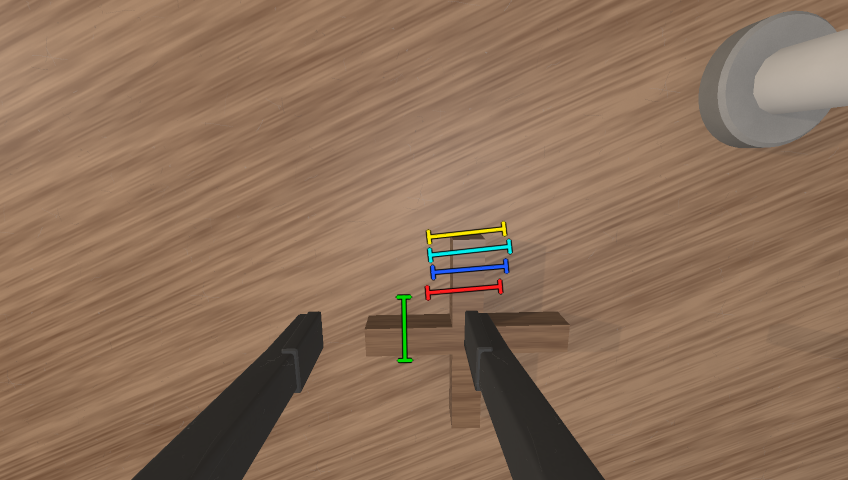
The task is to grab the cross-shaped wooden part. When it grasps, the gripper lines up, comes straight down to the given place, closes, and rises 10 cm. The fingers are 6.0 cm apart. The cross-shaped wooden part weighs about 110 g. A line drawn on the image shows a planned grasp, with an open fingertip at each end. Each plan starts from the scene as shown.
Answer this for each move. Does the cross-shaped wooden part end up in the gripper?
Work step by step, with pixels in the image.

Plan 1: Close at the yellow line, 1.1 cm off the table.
Open fingertips: (429, 237) and (504, 228)
Way in: clear.
The fingers overlap it by 1.4 cm from their tips.
Width at the pads: 2.4 cm
Once gripped, the pads press on it head-on.
Weight: about 110 g
Center of mass: (465, 333), 8.4 cm horizontally from the middle of where it's gripped
The pads can hold that.
Answer: Yes.

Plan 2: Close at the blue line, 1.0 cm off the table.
Open fingertips: (433, 272) and (506, 266)
Way in: clear.
The fingers overlap it by 1.5 cm from their tips.
Width at the pads: 2.5 cm
Once gripped, the pads press on it about 5° from head-on.
Weight: about 110 g
Center of mass: (465, 333), 5.6 cm horizontally from the middle of where it's gripped
The pads can hold that.
Answer: Yes.

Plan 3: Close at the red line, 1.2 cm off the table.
Open fingertips: (427, 292) and (500, 286)
Way in: clear.
The fingers overlap it by 1.3 cm from their tips.
Width at the pads: 2.5 cm
Once gripped, the pads press on it head-on.
Weight: about 110 g
Center of mass: (465, 333), 3.9 cm horizontally from the middle of where it's gripped
The pads can hold that.
Answer: Yes.

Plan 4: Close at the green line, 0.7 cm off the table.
Open fingertips: (403, 297) and (405, 360)
Way in: clear.
The fingers overlap it by 1.8 cm from their tips.
Width at the pads: 2.4 cm
Once gripped, the pads press on it head-on.
Weight: about 110 g
Center of mass: (465, 333), 5.2 cm horizontally from the middle of where it's gripped
The pads can hold that.
Answer: Yes.
